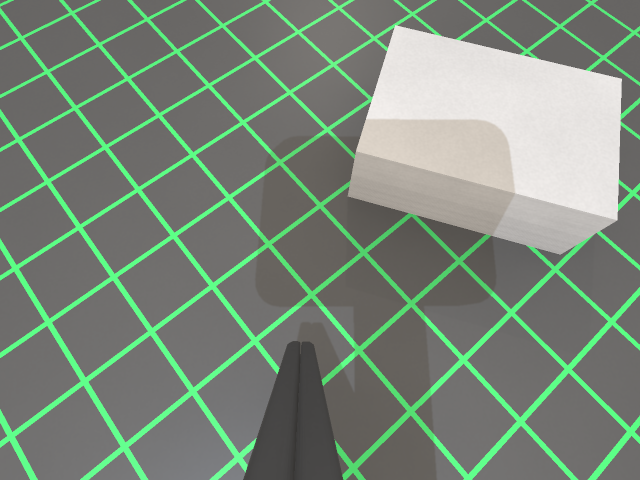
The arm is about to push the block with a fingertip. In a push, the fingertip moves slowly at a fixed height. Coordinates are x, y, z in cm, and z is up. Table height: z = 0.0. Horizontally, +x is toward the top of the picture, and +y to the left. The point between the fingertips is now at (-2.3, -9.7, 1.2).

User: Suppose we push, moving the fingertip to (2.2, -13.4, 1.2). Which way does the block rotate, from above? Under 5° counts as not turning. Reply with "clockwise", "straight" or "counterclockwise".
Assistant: straight

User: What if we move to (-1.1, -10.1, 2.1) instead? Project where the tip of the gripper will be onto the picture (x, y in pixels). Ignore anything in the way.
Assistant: (324, 292)

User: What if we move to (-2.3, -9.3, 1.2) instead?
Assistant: (286, 359)
